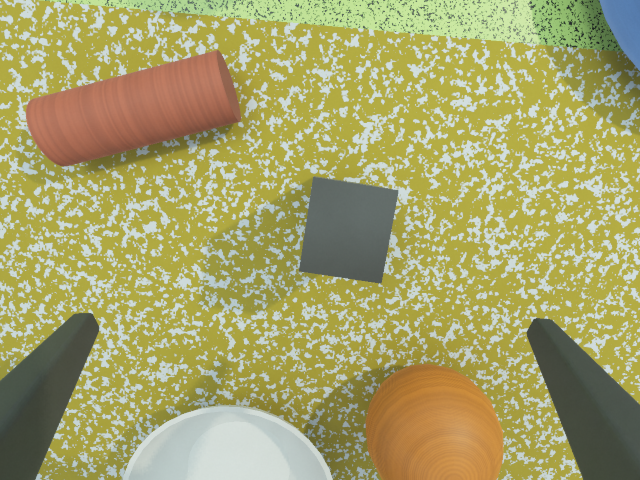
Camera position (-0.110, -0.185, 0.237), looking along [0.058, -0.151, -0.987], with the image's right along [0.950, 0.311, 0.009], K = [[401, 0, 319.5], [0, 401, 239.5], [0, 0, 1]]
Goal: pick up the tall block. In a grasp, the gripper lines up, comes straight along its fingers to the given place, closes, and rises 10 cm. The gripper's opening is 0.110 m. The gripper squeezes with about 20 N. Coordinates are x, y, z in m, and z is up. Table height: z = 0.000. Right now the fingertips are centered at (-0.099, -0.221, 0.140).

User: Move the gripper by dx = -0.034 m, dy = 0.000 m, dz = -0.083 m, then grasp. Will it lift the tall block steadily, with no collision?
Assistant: No.

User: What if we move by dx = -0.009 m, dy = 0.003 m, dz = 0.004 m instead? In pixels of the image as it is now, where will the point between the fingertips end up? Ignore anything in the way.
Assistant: (283, 307)

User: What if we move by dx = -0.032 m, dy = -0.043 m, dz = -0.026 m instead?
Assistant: (180, 384)

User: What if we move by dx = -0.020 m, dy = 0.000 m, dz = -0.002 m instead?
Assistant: (241, 298)

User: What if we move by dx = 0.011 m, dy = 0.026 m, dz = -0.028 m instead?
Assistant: (372, 226)
